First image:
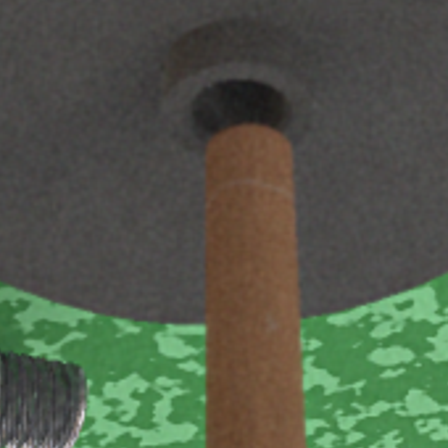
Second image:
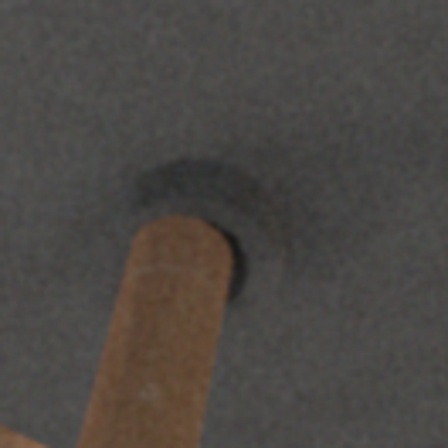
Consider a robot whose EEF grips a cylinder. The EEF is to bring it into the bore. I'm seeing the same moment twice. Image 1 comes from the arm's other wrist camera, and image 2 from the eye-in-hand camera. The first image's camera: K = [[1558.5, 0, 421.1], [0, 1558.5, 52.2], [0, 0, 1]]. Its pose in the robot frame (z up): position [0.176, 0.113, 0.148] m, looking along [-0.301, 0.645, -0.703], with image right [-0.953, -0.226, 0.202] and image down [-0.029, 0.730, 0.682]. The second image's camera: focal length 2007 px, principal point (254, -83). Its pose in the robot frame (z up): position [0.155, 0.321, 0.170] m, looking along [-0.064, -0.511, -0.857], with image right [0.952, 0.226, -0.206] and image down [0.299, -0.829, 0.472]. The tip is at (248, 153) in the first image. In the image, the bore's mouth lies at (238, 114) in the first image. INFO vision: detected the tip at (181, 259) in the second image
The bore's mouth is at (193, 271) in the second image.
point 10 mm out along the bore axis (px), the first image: (240, 200)
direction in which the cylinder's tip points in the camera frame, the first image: [-0.09, -0.74, 0.67]
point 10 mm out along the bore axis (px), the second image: (176, 348)
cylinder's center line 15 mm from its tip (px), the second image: (153, 380)
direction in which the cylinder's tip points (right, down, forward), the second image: [0.10, -0.42, 0.90]
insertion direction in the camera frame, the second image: [0.10, -0.42, 0.90]
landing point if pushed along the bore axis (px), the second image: (185, 241)
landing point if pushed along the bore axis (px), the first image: (247, 133)

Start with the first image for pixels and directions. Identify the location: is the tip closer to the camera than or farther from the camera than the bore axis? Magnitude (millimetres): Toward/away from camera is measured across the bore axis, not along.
2.7 mm farther
